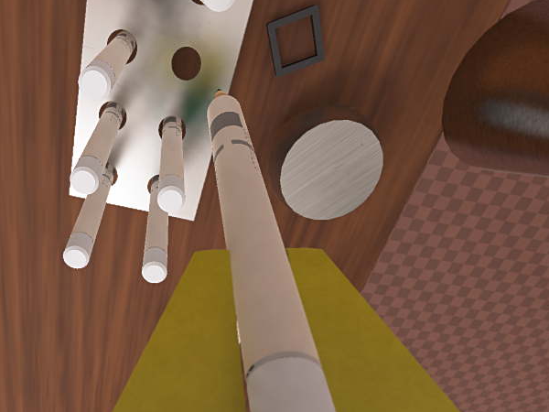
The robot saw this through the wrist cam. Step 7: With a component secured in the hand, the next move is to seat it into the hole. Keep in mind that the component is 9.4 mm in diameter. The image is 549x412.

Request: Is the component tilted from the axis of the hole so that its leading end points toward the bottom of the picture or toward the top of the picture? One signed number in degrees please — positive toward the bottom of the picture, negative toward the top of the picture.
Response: -6
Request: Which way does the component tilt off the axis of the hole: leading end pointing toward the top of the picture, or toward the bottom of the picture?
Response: up
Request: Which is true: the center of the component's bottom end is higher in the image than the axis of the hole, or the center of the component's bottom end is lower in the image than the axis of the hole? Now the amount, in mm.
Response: 3.3 mm higher
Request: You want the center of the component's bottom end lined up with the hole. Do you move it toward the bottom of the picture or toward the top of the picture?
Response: down
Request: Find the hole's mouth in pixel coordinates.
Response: (186, 63)
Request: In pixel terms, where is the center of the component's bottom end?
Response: (218, 90)
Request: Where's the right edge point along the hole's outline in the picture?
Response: (201, 63)
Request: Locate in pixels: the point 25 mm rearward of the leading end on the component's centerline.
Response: (225, 119)
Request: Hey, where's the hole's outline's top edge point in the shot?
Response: (186, 46)
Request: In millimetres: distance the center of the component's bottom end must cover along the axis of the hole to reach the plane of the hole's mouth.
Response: Unclear when looking along the axis: roughly 74 to 98 mm. A side view would help.
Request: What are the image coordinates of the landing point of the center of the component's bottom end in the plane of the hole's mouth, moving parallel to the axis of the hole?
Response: (205, 55)
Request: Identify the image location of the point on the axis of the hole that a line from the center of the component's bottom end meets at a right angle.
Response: (191, 101)
